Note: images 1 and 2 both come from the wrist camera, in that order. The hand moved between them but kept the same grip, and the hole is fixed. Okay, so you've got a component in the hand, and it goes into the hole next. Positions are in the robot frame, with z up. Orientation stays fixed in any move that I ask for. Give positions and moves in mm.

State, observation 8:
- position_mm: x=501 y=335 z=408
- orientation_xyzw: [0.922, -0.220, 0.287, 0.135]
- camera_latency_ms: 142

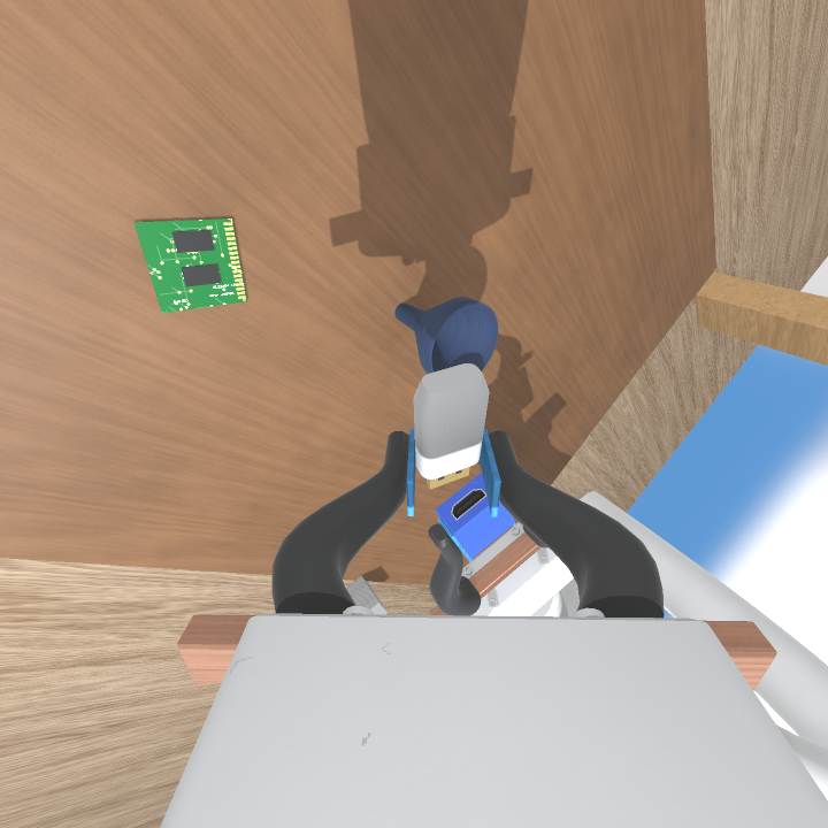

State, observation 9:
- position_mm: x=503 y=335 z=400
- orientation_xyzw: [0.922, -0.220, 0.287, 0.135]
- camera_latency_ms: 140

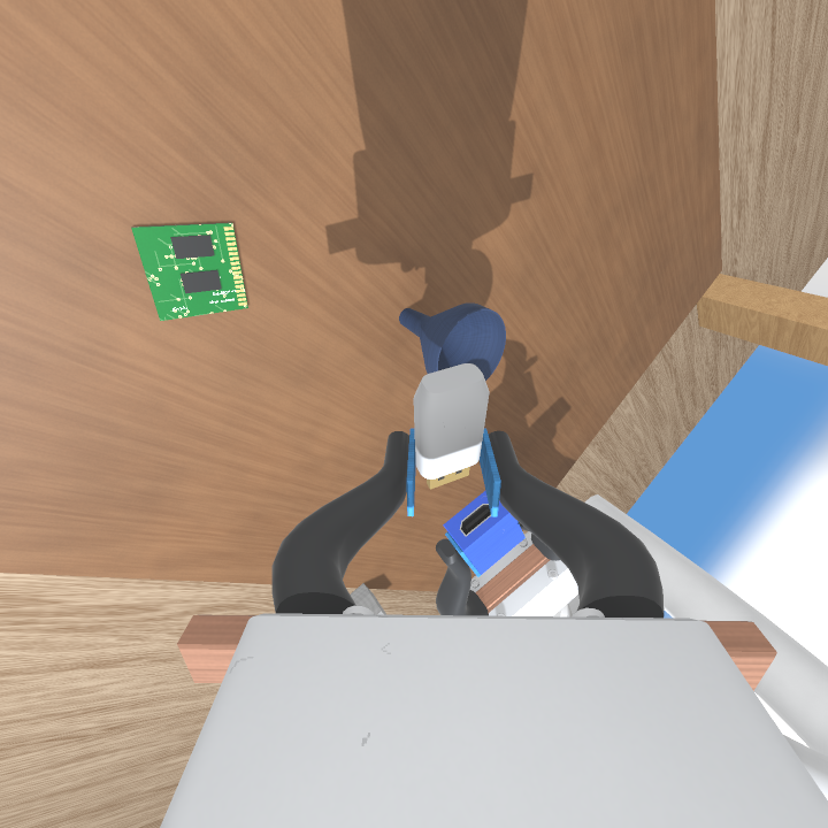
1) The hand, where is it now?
x=503 y=335 z=400
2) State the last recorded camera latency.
140 ms
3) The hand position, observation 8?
x=501 y=335 z=408
